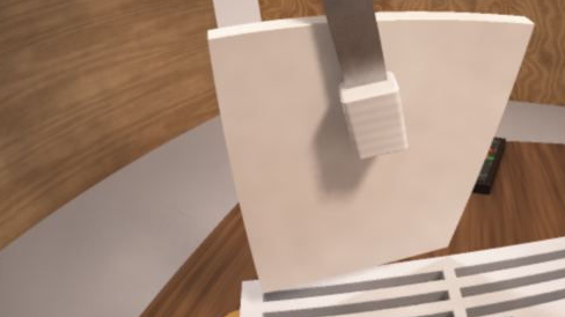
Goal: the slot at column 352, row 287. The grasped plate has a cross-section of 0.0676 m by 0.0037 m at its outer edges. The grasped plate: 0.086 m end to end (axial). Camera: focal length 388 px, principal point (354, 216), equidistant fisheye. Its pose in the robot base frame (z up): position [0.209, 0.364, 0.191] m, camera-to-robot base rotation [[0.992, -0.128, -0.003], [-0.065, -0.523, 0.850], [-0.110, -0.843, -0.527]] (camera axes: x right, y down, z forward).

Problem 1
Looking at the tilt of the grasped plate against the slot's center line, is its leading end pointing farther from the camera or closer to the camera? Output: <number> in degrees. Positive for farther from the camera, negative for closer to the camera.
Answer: 2

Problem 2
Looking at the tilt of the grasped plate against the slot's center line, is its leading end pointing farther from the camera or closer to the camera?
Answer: farther

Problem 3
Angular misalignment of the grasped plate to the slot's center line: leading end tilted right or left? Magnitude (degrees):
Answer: left, 9°

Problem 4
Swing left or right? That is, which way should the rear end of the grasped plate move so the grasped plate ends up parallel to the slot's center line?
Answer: left

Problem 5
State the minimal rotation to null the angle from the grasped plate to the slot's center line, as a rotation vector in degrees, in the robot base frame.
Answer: [-2, -8, -3]

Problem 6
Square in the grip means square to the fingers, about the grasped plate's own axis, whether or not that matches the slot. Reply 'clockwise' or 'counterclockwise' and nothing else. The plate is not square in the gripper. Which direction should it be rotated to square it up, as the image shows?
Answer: clockwise

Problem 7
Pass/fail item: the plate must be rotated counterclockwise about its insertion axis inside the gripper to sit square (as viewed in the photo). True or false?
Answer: False

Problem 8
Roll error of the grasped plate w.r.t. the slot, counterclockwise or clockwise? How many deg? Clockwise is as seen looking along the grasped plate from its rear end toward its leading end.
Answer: counterclockwise, 13°

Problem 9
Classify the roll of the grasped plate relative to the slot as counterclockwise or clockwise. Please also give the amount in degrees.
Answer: counterclockwise, 13°

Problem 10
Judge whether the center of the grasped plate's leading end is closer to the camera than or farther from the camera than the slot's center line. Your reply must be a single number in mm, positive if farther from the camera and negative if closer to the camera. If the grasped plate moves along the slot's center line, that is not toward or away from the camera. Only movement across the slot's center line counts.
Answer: 0.9

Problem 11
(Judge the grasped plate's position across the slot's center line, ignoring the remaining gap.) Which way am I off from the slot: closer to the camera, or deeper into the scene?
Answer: Deeper into the scene.

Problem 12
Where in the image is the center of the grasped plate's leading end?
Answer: (359, 265)

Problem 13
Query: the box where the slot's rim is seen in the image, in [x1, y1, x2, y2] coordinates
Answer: [262, 269, 444, 301]

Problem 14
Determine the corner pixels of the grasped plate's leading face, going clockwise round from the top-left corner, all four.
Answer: (260, 284), (443, 239), (447, 247), (262, 293)

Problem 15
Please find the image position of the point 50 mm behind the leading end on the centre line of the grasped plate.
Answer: (375, 156)

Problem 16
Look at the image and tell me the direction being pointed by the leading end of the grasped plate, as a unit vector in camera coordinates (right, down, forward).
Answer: [-0.07, 0.63, 0.78]

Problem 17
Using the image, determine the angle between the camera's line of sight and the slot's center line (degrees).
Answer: 30°

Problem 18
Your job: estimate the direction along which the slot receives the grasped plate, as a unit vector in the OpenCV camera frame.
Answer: [0.08, 0.64, 0.76]

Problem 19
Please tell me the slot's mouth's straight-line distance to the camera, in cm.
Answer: 14.3 cm

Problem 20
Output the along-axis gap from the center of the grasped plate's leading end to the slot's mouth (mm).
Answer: 12.2 mm

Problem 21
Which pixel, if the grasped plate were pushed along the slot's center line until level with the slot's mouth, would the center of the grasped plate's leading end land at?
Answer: (361, 283)

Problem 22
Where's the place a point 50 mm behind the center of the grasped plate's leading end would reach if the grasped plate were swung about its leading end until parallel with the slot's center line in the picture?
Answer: (343, 153)
